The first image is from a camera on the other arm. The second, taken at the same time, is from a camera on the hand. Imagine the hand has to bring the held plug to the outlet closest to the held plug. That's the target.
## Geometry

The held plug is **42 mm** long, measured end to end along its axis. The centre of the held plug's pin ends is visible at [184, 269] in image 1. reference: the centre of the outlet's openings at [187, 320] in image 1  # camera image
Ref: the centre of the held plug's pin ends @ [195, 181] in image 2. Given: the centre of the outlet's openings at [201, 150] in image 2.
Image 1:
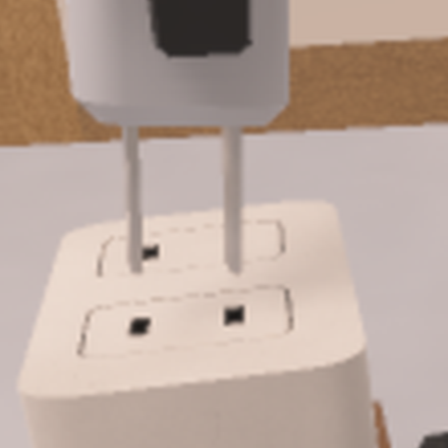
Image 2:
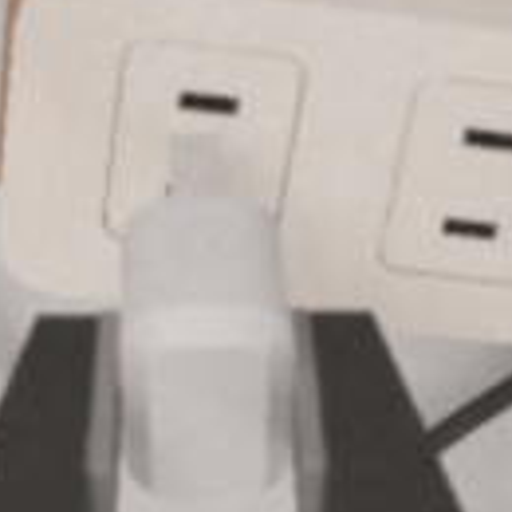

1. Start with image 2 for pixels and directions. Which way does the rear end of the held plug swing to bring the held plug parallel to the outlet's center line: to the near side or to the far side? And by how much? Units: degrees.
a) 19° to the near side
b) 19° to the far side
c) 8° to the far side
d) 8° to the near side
d

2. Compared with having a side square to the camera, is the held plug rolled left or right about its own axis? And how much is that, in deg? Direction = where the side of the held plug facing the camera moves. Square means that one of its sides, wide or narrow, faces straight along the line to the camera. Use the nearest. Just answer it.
2° right

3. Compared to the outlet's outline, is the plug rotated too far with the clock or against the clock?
against

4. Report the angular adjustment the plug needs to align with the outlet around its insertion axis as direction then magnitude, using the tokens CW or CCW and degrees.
CW 8

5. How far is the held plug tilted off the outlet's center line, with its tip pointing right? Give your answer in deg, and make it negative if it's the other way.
-1
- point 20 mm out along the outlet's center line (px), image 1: [160, 167]
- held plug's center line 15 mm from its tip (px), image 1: [181, 150]
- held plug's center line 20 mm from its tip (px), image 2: [200, 285]
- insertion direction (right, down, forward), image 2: [-0.01, -0.52, 0.85]
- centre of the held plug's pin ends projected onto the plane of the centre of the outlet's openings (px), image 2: [194, 156]
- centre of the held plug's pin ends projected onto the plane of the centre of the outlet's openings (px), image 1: [193, 322]

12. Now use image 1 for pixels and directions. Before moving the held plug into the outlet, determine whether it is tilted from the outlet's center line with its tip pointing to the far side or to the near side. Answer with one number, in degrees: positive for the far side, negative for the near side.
-2
